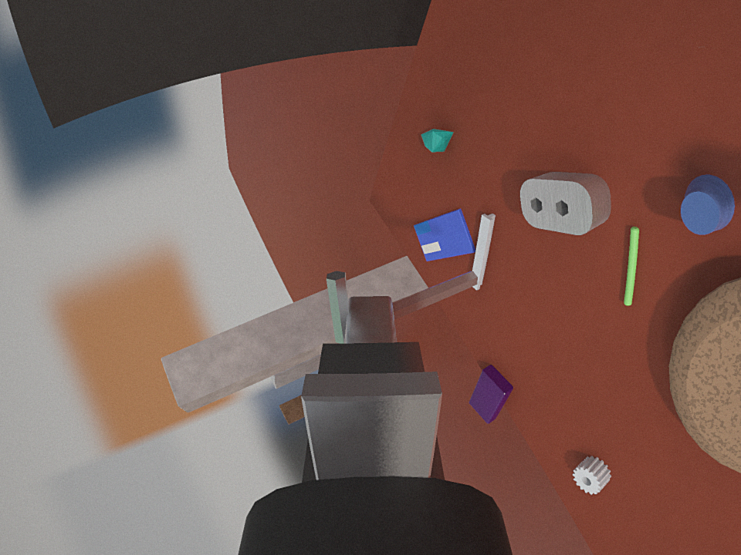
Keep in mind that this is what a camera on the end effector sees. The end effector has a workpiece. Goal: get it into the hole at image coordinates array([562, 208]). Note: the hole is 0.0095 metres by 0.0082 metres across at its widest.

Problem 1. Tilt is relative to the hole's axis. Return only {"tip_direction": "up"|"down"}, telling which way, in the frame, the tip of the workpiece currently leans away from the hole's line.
{"tip_direction": "down"}

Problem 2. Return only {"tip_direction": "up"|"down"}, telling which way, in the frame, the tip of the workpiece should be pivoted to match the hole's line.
{"tip_direction": "up"}

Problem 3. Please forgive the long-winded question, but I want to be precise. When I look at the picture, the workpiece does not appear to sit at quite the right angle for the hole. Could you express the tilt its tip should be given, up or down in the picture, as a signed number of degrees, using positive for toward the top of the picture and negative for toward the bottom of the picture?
+3°

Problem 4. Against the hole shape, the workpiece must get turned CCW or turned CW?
CCW

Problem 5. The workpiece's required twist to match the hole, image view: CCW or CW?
CCW

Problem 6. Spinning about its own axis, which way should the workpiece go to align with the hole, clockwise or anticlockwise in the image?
It should go anticlockwise.

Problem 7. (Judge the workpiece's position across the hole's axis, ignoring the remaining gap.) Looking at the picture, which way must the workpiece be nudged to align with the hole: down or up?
Up

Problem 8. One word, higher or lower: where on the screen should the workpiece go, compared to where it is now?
higher

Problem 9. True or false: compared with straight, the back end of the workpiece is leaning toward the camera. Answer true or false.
true

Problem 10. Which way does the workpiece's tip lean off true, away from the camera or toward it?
Away

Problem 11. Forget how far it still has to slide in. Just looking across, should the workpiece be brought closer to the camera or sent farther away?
closer

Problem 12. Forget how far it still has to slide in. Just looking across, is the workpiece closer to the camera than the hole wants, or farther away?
farther away

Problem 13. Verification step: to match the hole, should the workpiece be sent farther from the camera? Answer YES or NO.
NO
